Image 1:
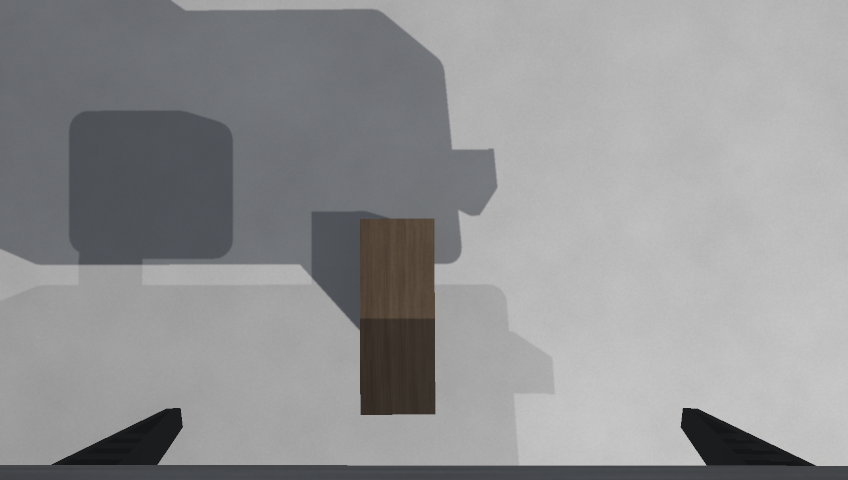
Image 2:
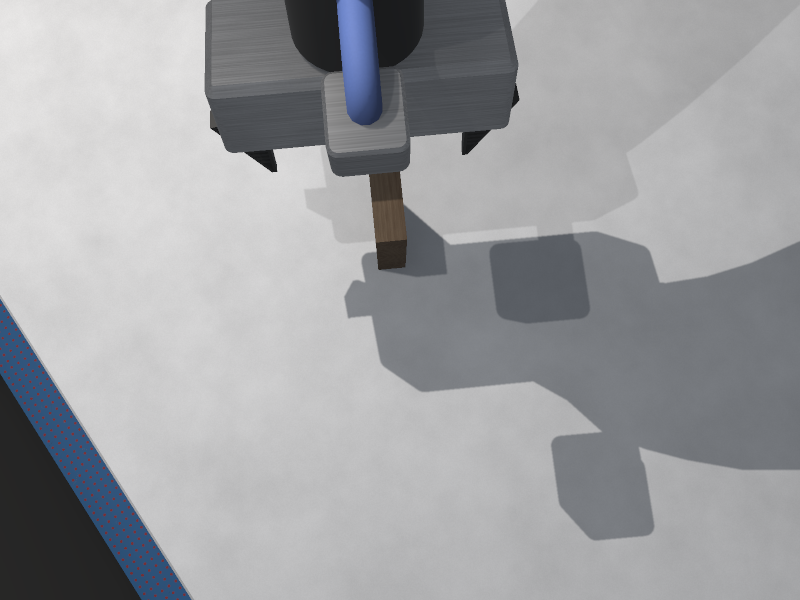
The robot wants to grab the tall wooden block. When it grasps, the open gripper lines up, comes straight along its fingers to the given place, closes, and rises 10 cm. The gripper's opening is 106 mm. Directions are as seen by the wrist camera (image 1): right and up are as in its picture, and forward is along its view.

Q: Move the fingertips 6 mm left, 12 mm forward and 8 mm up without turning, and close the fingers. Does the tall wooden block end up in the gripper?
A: No.

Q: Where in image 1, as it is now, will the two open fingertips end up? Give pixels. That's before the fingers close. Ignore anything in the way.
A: (176, 366) and (630, 366)

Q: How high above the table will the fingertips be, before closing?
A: 83 mm
